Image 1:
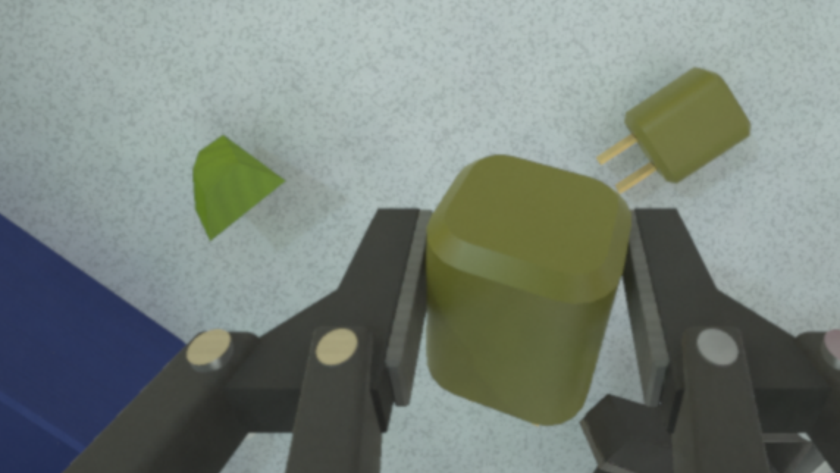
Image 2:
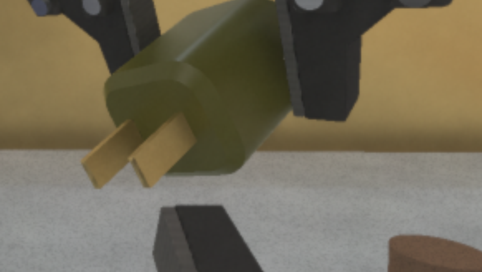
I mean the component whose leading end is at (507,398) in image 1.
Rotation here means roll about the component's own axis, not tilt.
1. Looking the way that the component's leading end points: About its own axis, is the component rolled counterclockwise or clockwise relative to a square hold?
Clockwise
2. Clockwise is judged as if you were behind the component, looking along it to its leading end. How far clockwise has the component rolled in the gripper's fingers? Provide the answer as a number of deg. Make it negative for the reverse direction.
17
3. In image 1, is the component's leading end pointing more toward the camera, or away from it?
Away
